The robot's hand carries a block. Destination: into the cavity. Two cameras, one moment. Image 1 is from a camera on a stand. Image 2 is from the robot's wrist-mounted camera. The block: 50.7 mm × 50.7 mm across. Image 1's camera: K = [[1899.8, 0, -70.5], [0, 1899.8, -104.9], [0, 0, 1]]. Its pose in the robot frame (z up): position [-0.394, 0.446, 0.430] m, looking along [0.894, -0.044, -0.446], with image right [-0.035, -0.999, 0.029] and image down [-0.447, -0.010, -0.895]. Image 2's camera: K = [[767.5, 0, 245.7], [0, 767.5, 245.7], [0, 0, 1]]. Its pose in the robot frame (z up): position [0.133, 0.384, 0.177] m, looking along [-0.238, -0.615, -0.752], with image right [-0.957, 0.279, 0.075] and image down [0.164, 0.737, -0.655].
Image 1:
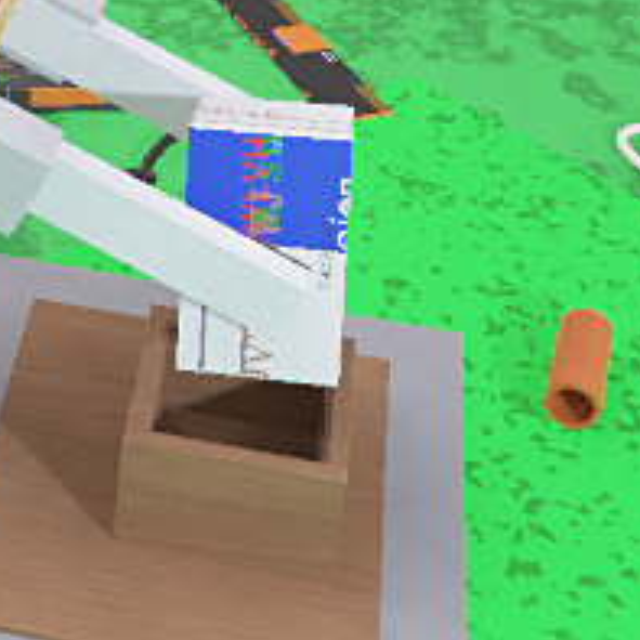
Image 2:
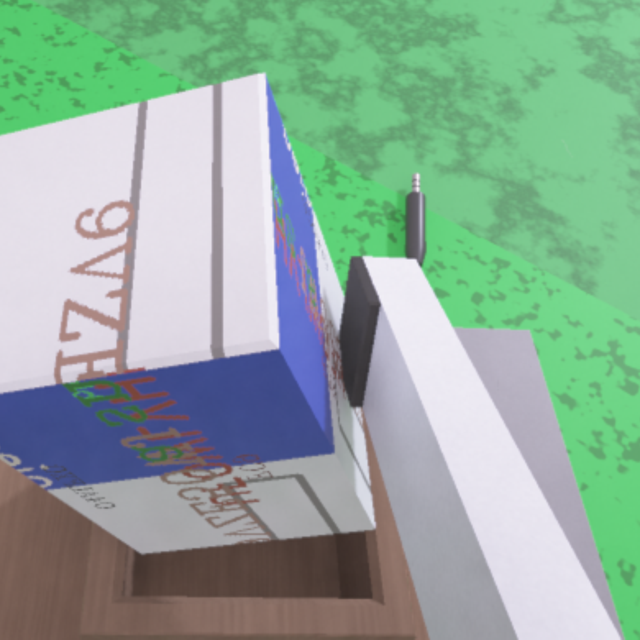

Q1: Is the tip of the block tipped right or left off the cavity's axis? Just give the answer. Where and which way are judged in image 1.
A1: Right
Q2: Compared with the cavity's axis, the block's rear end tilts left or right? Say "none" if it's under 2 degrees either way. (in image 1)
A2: Left
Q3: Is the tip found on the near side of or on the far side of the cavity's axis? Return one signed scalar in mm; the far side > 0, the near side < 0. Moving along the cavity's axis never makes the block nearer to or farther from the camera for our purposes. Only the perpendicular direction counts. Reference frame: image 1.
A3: 0
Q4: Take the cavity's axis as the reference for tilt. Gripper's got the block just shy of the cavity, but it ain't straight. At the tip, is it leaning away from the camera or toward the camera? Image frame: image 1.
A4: Toward
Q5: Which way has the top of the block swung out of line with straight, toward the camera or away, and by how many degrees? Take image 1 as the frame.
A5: Away from the camera, 21°
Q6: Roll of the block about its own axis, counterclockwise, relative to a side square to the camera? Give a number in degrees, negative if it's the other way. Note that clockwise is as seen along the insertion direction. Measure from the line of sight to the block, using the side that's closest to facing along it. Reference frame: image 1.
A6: -2
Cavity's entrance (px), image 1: (243, 386)
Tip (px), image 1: (260, 353)
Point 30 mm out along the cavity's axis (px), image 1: (253, 315)
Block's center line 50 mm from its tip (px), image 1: (268, 205)
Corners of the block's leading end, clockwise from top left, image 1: (193, 323), (337, 338), (334, 386), (179, 369)
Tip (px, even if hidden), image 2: (252, 429)
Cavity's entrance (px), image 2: (247, 474)
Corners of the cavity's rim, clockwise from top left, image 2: (141, 372), (349, 378), (374, 596), (121, 593)
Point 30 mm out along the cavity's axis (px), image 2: (258, 412)
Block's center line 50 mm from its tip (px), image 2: (176, 321)
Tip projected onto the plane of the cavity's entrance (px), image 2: (247, 458)
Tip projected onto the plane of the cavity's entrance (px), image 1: (256, 389)
